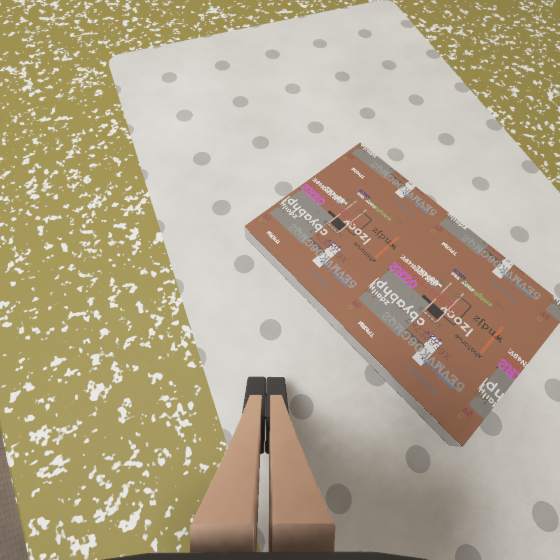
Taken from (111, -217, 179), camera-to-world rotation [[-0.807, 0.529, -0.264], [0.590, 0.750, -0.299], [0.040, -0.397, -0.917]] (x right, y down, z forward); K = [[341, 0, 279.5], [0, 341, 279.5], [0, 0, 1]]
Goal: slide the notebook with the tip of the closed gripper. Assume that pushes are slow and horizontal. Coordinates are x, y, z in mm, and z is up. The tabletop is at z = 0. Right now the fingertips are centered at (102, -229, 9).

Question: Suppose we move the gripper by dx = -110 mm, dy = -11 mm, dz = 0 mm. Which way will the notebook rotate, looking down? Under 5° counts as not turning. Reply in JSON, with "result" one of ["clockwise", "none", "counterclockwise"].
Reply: {"result": "none"}

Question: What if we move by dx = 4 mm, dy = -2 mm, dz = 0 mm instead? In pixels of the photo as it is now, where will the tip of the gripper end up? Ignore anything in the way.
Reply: (255, 394)
